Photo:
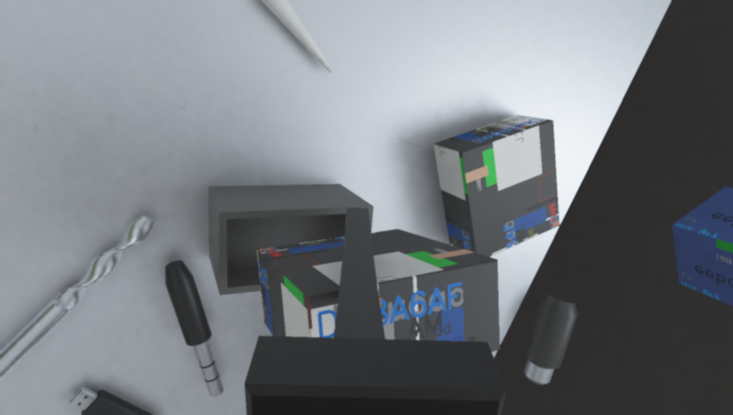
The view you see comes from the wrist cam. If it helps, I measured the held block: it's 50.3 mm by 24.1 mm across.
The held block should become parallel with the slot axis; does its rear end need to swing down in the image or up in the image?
Down
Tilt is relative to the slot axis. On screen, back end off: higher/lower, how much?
Higher, 10°
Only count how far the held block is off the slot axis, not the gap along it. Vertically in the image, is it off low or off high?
Low
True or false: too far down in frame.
True
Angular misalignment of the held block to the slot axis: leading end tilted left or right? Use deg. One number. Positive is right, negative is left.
-1
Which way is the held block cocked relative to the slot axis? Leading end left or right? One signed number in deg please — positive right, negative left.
-1
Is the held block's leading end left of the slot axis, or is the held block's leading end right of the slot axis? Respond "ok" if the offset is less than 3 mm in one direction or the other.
Right
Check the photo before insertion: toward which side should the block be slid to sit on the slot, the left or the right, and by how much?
The left, 7.1 mm
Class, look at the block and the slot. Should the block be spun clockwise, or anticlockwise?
clockwise
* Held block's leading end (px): x=333, y=272
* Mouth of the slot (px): x=299, y=249
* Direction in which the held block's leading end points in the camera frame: [-0.40, -0.11, 0.91]
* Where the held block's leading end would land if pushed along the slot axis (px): x=318, y=254
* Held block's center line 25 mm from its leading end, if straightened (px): x=361, y=306
